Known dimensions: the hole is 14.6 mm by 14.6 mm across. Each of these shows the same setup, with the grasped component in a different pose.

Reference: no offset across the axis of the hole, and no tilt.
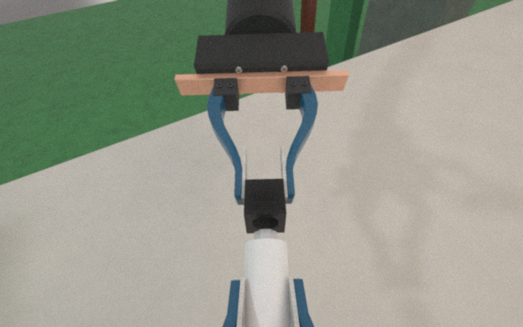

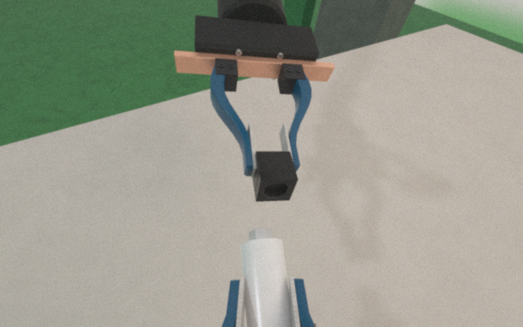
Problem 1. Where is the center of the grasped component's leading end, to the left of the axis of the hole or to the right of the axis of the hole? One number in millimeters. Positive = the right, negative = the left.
-13.3
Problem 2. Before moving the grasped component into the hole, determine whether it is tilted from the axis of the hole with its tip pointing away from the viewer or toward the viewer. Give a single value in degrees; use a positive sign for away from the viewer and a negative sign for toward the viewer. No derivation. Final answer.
-4
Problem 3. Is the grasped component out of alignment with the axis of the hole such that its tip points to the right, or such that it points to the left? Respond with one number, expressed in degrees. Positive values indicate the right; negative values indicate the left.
3
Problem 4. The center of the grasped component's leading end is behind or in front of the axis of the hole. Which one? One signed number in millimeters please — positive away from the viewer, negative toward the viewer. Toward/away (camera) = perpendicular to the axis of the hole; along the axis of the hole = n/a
-3.7
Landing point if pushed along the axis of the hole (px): (254, 191)

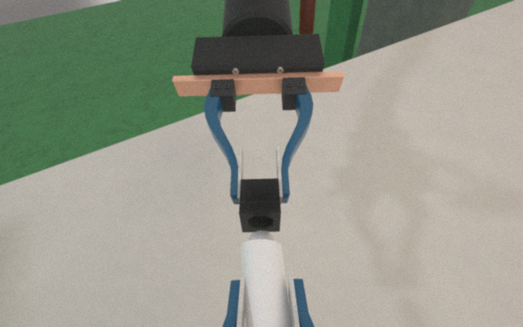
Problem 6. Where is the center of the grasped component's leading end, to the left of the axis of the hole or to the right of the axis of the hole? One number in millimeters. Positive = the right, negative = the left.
0.0
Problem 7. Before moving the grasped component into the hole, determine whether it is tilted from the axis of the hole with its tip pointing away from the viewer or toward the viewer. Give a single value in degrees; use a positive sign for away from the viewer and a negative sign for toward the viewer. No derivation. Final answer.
7
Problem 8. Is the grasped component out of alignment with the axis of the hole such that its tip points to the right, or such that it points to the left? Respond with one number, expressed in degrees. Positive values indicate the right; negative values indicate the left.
-4
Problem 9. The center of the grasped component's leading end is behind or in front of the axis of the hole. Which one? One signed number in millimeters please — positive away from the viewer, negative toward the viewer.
1.6
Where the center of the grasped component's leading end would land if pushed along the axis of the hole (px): (260, 224)

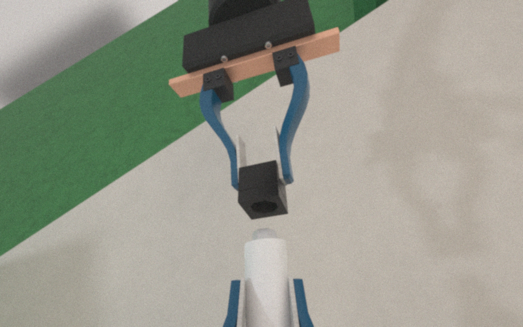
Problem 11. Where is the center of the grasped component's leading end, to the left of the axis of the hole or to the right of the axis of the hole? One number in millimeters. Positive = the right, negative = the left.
-0.2
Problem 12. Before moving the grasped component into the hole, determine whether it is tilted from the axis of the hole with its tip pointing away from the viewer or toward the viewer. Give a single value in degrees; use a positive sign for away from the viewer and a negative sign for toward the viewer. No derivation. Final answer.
0
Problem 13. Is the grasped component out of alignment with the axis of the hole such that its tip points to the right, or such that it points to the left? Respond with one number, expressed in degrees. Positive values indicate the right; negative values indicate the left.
0
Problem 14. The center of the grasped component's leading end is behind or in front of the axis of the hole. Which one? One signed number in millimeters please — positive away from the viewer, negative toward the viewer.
4.5
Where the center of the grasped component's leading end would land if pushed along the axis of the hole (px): (263, 212)

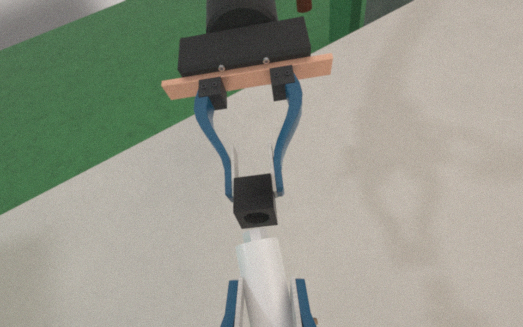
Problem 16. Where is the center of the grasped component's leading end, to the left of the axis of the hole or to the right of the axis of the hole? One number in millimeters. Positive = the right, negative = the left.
-1.5
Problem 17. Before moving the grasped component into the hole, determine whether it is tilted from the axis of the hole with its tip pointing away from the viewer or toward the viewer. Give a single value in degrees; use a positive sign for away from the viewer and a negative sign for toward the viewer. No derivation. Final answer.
-12
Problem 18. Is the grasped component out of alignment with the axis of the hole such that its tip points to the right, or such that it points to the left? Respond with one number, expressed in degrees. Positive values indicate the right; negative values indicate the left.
-9
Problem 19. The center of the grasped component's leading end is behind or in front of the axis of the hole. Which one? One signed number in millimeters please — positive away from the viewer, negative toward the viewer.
-9.5
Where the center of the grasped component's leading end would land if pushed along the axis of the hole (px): (253, 211)

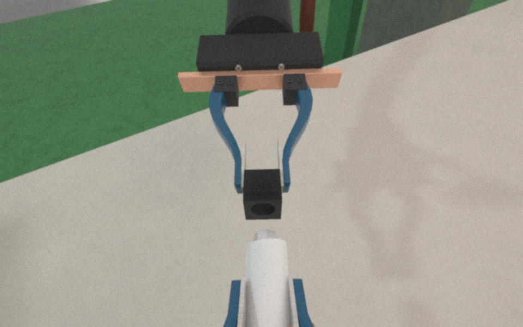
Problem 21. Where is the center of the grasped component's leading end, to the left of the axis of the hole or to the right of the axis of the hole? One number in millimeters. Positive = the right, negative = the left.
1.4
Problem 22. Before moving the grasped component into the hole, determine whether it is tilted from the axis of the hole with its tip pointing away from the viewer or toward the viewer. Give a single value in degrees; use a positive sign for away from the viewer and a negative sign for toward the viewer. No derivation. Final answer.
4
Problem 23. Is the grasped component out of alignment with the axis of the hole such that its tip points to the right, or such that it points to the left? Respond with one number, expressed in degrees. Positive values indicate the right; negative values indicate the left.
0
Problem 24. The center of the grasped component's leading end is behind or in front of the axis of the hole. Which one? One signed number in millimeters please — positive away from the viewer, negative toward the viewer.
-3.1
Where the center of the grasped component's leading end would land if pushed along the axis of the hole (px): (265, 207)
